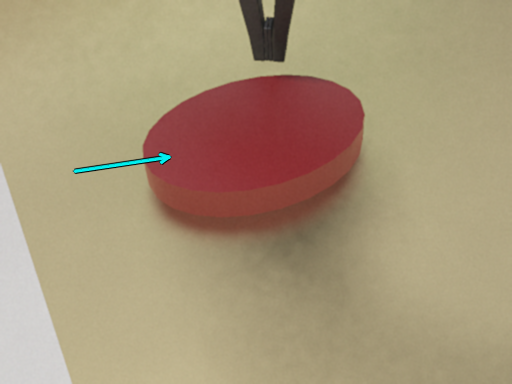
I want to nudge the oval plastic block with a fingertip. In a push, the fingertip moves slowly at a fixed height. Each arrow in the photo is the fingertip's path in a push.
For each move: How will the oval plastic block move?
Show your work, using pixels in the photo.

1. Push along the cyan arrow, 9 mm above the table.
Center of mass: (255, 142)
Path: (75, 171) to (168, 157)
The line of the push goes through the center of mass.
That leaves almost no lever to turn it.
Answer: It slides along with almost no turn.
